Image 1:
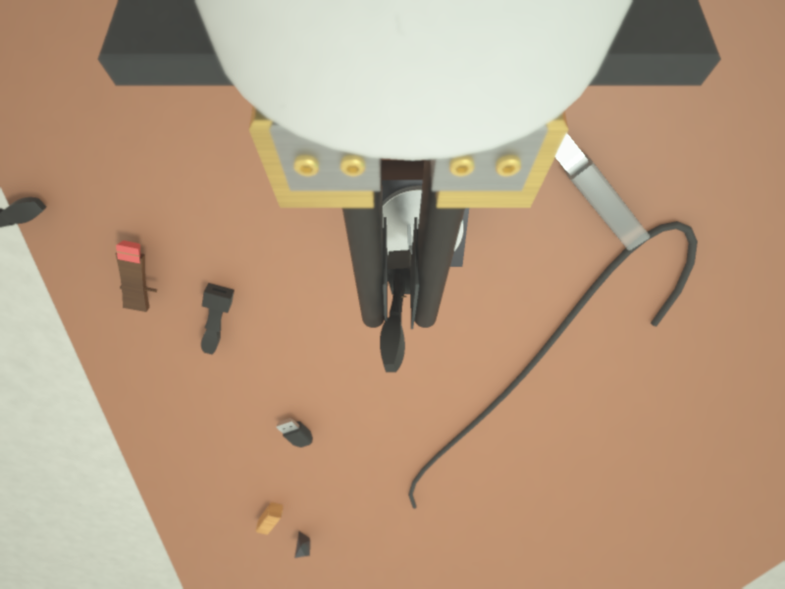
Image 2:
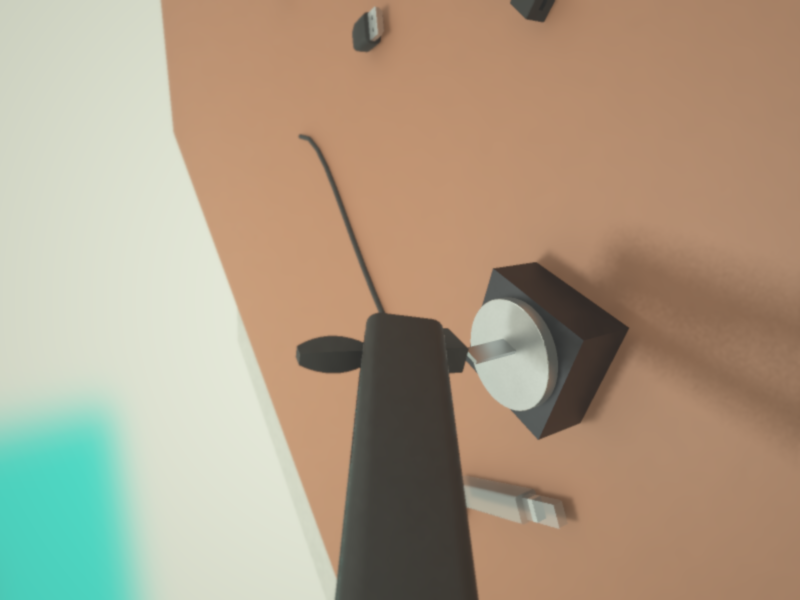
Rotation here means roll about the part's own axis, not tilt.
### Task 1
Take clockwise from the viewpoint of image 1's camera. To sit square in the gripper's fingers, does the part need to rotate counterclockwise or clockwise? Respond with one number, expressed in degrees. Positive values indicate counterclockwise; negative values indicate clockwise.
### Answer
-10

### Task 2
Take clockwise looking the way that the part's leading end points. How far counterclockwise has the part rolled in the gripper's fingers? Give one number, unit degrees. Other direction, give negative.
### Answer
10
